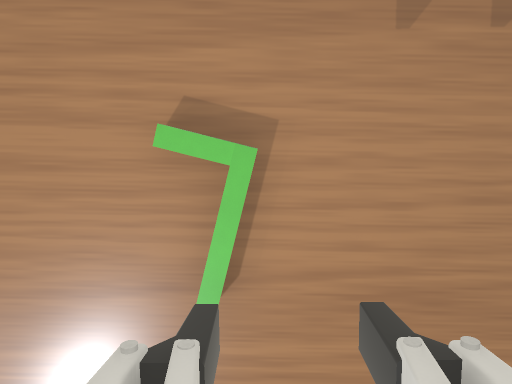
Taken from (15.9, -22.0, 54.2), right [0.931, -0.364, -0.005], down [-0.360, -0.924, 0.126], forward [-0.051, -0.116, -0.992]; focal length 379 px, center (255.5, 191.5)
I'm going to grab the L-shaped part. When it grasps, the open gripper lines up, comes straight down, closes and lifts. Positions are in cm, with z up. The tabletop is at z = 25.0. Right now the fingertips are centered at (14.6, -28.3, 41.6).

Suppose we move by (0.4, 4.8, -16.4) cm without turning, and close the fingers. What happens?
A finger hits the L-shaped part on the way in.

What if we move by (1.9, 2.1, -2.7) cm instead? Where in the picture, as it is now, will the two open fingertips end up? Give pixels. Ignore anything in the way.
(250, 235) and (369, 234)

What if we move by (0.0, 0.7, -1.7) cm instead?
(217, 292) and (341, 290)

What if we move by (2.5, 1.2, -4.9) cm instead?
(269, 237) and (373, 236)

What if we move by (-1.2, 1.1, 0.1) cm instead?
(173, 313) and (315, 311)

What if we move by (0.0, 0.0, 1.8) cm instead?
(213, 357) and (375, 355)

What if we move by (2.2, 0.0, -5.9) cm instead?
(271, 256) and (369, 255)
